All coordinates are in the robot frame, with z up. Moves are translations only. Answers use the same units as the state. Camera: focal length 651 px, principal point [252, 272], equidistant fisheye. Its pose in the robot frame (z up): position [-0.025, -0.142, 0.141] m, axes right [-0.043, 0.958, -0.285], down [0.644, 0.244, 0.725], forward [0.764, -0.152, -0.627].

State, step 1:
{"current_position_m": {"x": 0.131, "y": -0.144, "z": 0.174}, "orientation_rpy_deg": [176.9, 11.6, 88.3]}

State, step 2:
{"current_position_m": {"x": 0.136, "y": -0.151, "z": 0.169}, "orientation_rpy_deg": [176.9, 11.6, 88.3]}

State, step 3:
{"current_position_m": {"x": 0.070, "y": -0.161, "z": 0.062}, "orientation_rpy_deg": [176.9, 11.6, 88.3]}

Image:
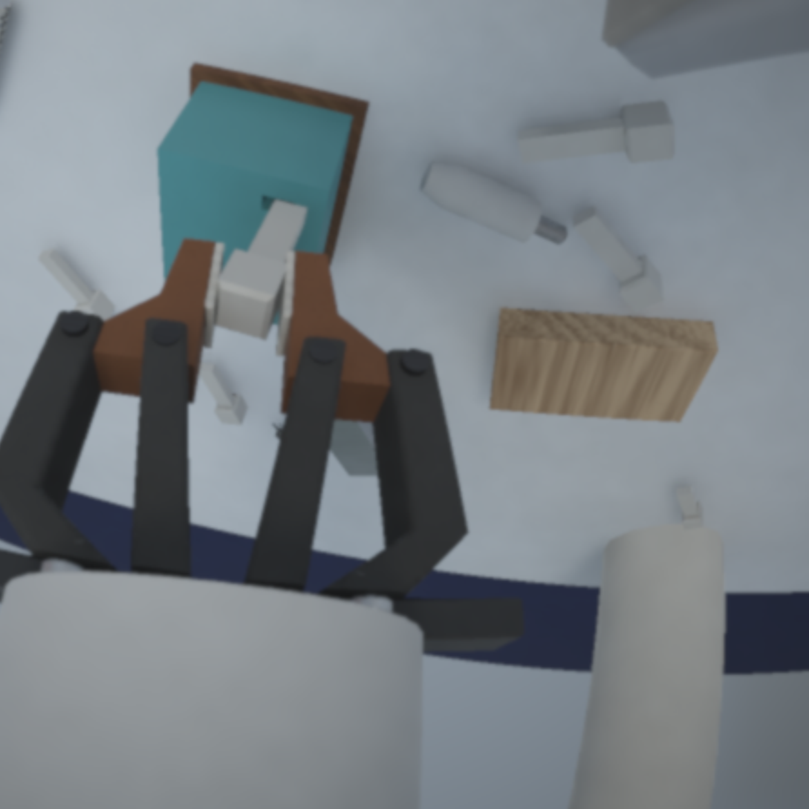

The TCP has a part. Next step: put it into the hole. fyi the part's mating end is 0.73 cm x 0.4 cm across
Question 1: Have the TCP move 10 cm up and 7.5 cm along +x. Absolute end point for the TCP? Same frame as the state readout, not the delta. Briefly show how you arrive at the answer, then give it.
Now at {"x": 0.070, "y": -0.161, "z": 0.062}
Move by {"x": 0.075, "y": 0.000, "z": 0.100}
x: 0.070 + 0.075 = 0.145
y: -0.161 + 0.000 = -0.161
z: 0.062 + 0.100 = 0.162
Answer: {"x": 0.145, "y": -0.161, "z": 0.162}

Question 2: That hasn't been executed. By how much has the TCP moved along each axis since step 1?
{"x": -0.061, "y": -0.017, "z": -0.112}

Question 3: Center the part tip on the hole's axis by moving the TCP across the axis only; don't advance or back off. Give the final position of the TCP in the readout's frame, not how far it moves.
{"x": 0.074, "y": -0.165, "z": 0.062}
